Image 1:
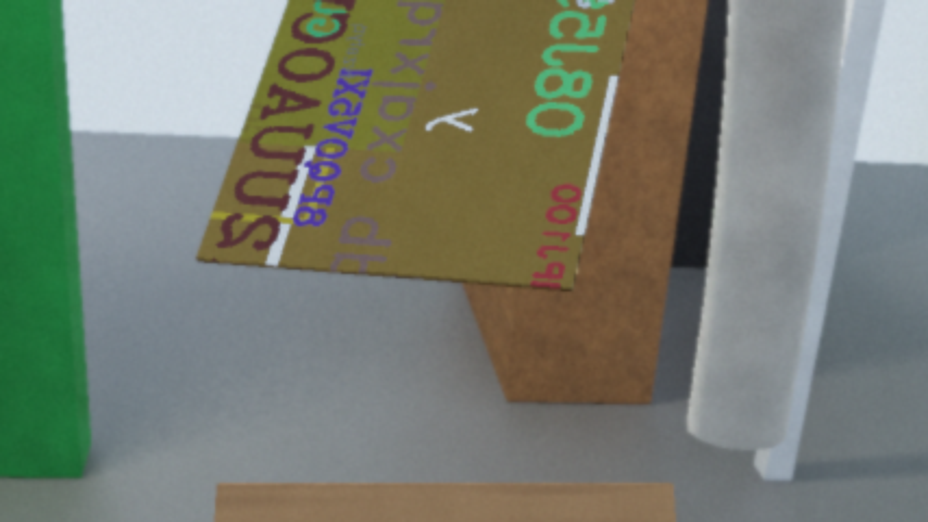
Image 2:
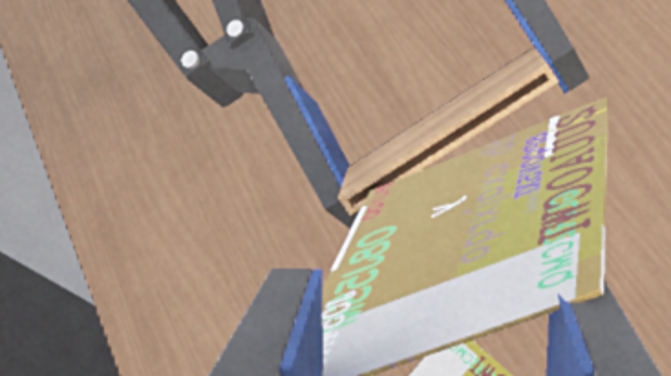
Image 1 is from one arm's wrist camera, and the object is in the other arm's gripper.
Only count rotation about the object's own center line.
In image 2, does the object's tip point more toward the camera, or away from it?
away
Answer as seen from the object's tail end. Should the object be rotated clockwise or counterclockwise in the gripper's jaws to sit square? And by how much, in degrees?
26° clockwise
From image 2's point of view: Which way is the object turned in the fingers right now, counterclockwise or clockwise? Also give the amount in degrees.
26° counterclockwise
